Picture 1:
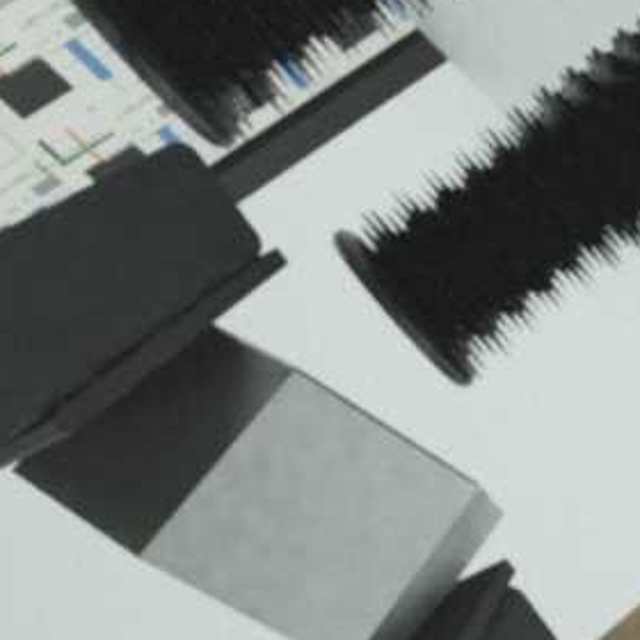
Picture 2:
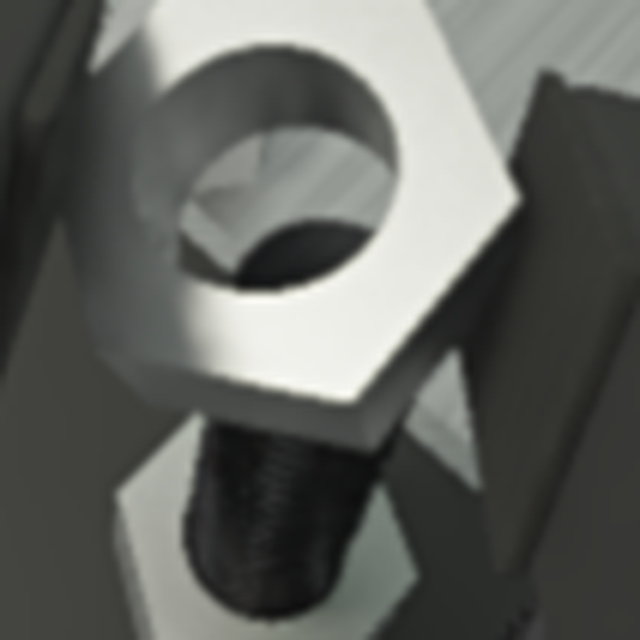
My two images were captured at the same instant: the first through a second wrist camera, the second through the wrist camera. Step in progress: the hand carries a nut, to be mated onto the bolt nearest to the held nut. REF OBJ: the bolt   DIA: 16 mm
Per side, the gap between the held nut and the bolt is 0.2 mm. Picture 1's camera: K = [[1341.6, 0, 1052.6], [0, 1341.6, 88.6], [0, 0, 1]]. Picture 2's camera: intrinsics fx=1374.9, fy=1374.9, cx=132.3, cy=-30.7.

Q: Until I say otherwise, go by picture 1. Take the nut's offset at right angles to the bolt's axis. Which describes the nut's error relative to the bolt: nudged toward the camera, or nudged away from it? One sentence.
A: It's nudged away from the camera.
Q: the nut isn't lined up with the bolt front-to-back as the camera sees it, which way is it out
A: back, away from the camera
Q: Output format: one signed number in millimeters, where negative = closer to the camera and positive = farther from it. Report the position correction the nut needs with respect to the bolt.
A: -1.2
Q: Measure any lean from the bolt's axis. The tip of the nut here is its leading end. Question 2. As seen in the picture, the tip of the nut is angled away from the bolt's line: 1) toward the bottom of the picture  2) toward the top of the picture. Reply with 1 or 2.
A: 2
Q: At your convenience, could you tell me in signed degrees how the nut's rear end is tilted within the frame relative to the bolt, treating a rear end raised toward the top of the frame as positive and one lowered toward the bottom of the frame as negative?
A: -15°
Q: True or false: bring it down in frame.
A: False
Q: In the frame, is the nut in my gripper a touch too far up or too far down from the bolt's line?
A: down
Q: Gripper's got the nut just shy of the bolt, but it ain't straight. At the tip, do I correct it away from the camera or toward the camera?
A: Toward
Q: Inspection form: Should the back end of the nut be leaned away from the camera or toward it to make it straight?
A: The back end should be leaned 11° away from the camera.
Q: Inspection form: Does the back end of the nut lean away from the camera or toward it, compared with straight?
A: The back end leans 11° toward the camera.
